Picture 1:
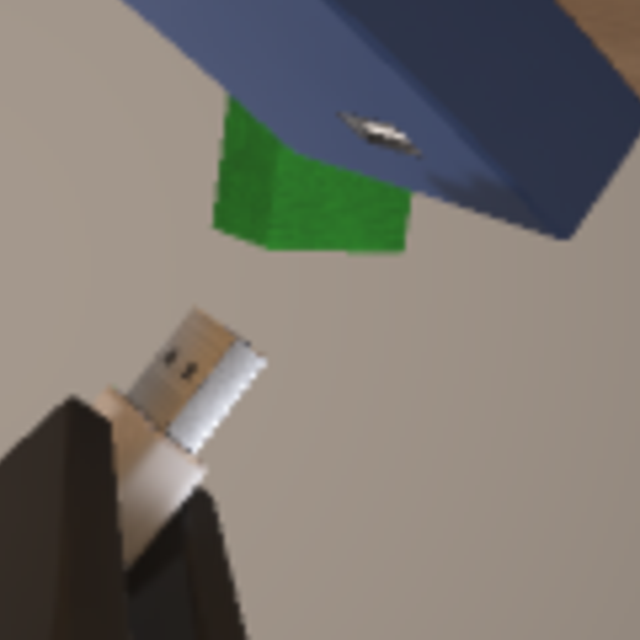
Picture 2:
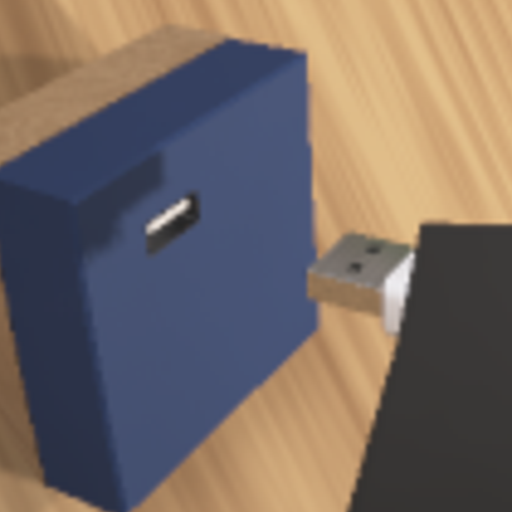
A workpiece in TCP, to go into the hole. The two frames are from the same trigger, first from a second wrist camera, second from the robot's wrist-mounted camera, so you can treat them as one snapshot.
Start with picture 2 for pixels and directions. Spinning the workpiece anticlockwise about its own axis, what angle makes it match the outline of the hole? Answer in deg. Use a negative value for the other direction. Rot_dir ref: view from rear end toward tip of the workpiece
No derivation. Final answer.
0
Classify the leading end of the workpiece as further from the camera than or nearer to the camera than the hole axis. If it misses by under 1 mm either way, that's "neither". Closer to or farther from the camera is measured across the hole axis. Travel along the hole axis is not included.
neither
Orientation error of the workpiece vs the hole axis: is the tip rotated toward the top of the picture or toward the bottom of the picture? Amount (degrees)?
0 deg
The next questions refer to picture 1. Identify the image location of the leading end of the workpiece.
(229, 331)
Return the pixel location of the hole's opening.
(379, 133)
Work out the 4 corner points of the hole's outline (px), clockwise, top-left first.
(336, 112), (393, 126), (424, 156), (366, 140)
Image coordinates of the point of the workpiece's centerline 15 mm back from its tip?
(139, 447)
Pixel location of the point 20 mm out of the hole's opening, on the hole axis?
(264, 287)
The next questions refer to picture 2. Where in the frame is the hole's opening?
(173, 222)
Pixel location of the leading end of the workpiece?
(328, 263)
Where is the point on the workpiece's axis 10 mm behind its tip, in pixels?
(394, 280)
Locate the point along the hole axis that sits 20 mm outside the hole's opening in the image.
(291, 254)
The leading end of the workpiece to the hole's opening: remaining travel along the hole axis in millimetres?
25.7 mm
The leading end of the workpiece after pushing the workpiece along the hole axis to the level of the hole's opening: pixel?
(174, 222)
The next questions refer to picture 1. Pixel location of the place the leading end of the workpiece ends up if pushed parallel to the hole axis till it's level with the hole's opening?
(378, 133)
